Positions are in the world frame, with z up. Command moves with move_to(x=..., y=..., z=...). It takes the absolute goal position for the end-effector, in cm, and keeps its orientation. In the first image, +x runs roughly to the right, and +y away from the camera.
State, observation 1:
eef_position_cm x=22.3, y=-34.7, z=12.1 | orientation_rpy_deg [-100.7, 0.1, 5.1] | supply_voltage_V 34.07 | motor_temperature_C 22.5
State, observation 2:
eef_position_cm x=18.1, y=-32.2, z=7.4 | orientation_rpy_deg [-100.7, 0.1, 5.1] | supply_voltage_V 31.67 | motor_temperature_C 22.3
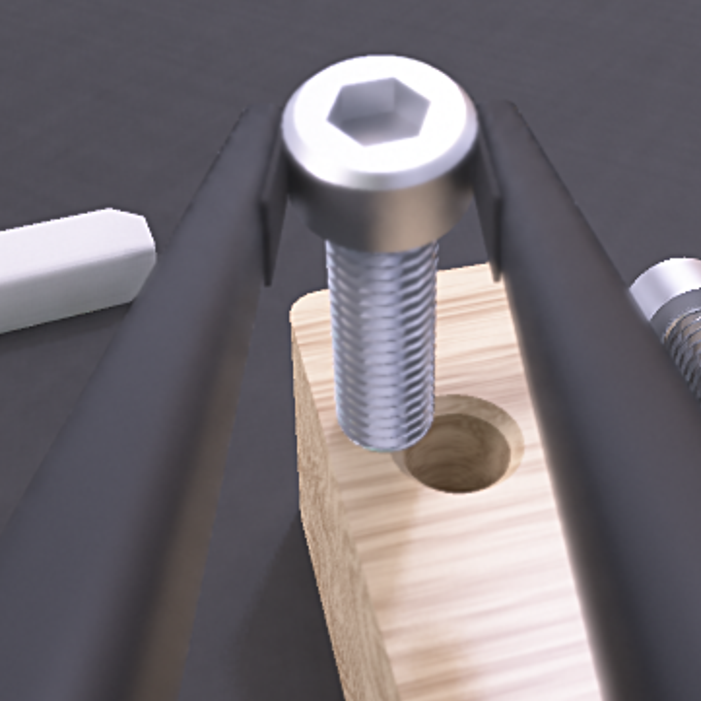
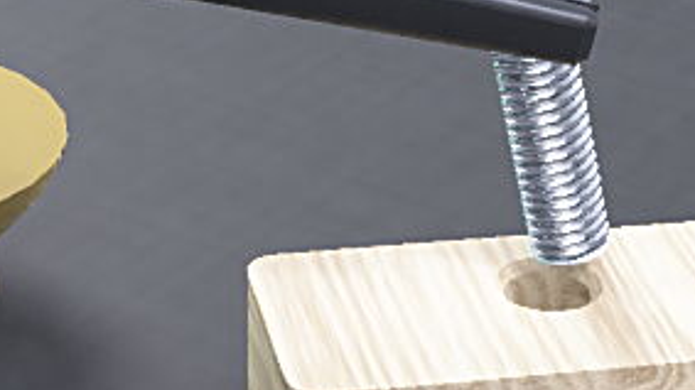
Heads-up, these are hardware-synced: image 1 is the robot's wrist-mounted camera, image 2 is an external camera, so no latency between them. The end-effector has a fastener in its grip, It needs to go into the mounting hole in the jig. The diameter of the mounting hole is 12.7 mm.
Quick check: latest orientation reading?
[-100.7, 0.1, 5.1]
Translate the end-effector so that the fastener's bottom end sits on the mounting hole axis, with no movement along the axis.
move_to(x=19.0, y=-32.5, z=7.4)
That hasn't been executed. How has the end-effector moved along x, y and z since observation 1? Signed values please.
x=-4.2, y=2.5, z=-4.7
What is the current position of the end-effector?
x=18.1, y=-32.2, z=7.4
